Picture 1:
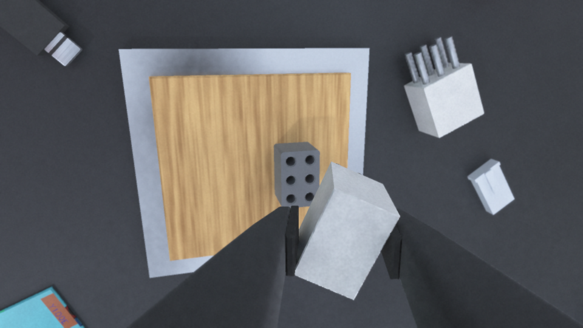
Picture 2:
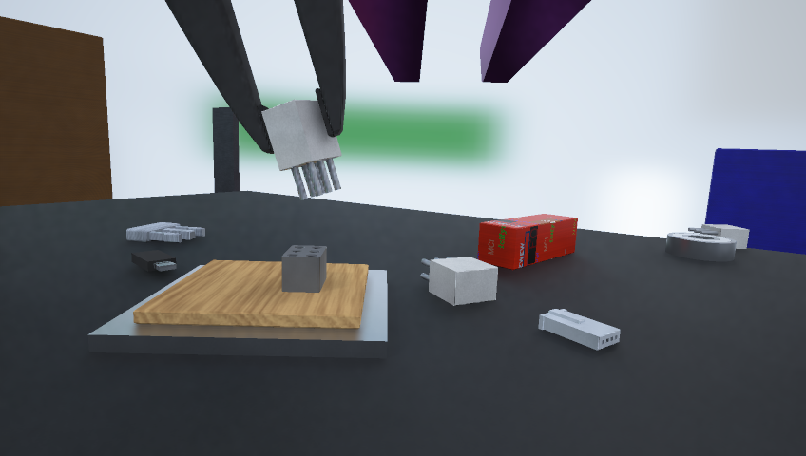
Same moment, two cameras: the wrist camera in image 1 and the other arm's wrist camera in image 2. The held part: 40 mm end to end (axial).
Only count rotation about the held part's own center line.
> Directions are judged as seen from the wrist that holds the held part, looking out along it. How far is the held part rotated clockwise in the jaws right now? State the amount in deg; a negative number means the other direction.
24
